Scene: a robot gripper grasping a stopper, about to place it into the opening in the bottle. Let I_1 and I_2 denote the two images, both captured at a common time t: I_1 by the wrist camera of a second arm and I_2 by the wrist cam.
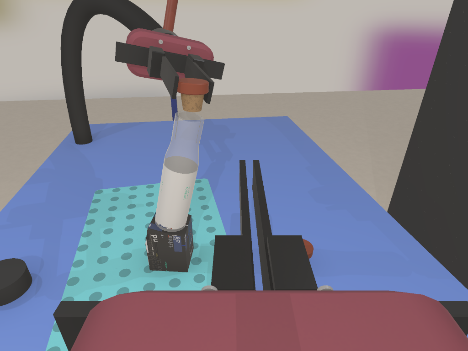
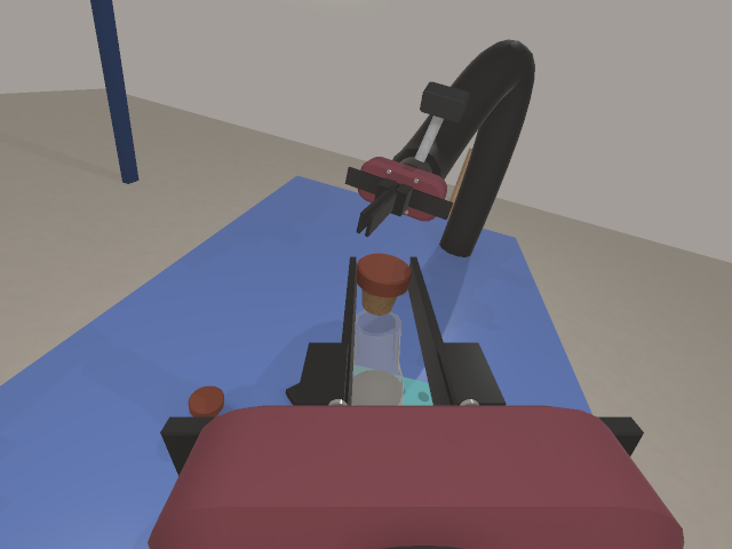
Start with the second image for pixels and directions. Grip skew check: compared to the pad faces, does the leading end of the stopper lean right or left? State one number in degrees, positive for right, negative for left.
-8.3

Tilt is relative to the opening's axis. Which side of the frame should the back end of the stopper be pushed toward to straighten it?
Left

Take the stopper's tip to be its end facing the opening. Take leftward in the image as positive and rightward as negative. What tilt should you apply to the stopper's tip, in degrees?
-8.5°

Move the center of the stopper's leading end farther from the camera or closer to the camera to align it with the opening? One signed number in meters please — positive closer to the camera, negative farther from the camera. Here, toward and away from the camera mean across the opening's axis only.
0.0039

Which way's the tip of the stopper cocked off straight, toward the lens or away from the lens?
Away
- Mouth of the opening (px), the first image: [190, 116]
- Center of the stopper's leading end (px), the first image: [192, 109]
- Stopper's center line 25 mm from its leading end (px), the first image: [192, 83]
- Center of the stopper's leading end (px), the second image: [376, 305]
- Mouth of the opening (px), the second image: [376, 321]
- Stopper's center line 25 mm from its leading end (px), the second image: [384, 270]
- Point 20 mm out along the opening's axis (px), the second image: [377, 292]
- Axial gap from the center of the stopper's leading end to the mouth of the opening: 0.0089 m
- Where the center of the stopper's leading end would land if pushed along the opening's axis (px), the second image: [376, 317]
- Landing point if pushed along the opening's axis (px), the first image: [190, 118]
